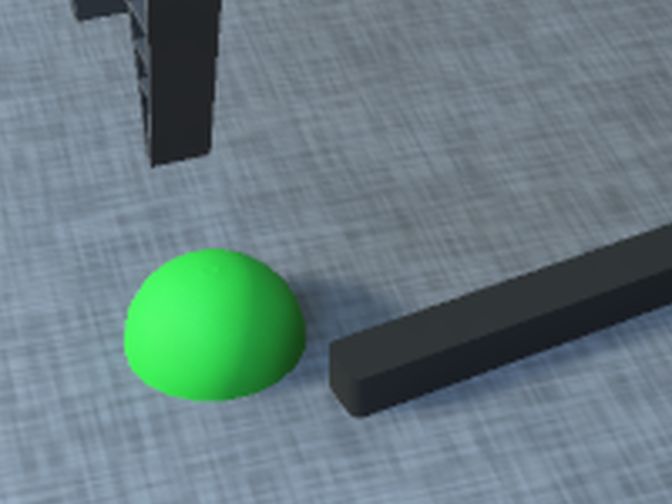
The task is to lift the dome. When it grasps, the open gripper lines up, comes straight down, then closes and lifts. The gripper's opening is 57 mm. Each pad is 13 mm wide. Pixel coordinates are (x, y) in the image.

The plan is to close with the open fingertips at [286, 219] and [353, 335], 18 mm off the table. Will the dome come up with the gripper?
No.
